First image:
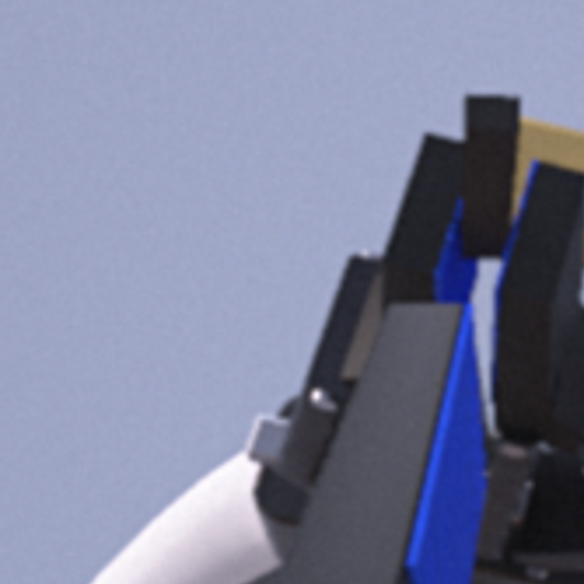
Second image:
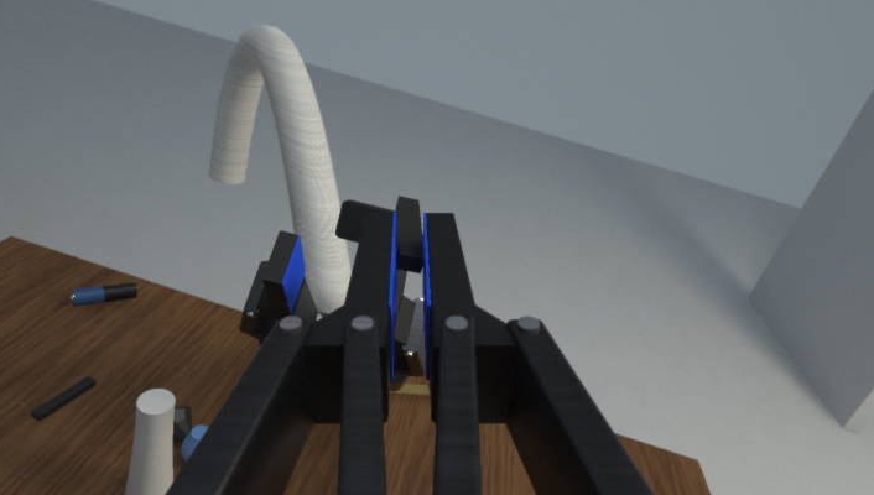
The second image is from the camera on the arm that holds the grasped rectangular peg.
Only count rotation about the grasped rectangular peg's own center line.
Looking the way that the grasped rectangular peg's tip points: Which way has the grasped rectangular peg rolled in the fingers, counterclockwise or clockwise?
clockwise
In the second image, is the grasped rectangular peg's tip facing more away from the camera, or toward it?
away
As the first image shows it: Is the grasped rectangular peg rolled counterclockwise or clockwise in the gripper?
counterclockwise
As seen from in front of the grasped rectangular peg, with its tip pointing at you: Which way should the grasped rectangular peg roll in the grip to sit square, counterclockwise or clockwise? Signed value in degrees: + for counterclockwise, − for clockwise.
-14
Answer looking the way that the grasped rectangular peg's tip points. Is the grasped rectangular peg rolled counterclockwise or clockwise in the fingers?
clockwise
